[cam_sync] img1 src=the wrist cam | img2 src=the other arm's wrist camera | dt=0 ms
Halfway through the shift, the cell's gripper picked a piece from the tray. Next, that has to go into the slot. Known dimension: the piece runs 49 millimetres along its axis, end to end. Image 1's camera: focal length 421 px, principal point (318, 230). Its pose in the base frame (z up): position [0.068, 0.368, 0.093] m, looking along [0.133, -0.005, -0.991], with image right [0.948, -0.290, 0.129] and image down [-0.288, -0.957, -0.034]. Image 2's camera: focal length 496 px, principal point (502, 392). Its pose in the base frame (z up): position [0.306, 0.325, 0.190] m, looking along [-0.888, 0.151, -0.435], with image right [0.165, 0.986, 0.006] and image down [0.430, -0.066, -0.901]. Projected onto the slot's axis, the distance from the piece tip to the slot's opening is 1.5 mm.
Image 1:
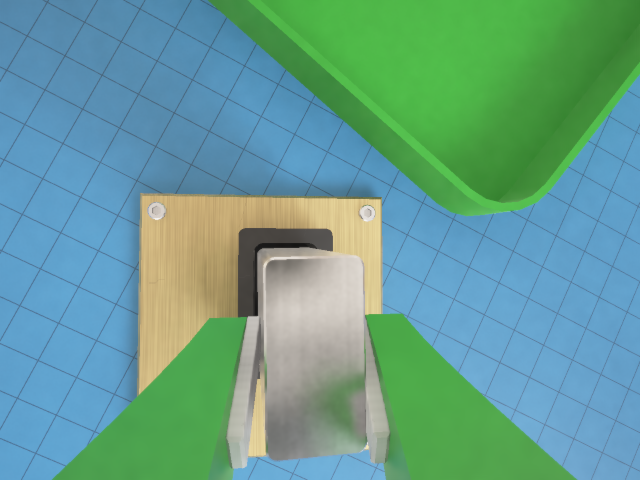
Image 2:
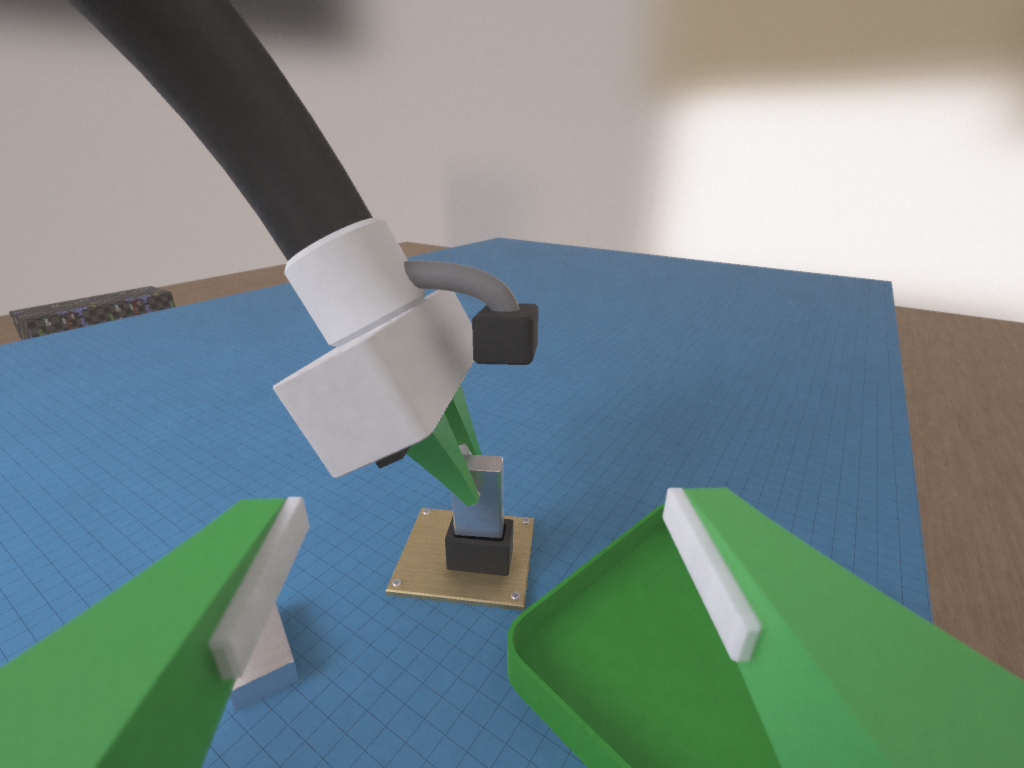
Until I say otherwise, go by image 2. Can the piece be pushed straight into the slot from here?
Yes. It's lined up and straight, so slide it straight in.
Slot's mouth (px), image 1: (286, 302)
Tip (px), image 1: (286, 304)
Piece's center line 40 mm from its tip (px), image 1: (307, 341)
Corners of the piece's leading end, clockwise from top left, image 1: (257, 248), (314, 247), (316, 358), (258, 362)
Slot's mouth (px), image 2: (479, 529)
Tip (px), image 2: (479, 528)
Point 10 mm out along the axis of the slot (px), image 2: (479, 517)
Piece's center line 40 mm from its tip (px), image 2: (477, 475)
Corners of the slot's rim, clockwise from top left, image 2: (457, 518), (507, 523), (503, 542), (451, 537)
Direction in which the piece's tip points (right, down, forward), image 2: [0.01, 0.89, 0.46]
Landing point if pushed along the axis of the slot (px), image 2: (479, 530)
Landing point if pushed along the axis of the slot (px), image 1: (286, 303)

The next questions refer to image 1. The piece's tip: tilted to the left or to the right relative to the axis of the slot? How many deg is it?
Left, 2°

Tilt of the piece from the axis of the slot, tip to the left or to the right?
Left
